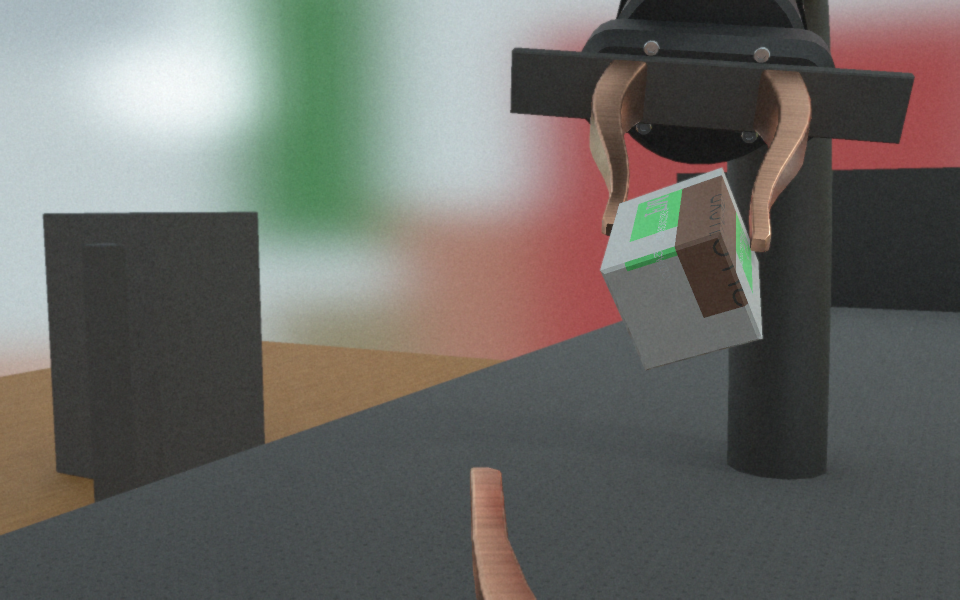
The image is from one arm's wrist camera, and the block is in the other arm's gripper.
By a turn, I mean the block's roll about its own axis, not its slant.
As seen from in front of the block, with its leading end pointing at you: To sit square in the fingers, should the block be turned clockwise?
Yes
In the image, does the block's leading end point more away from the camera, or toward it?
Toward
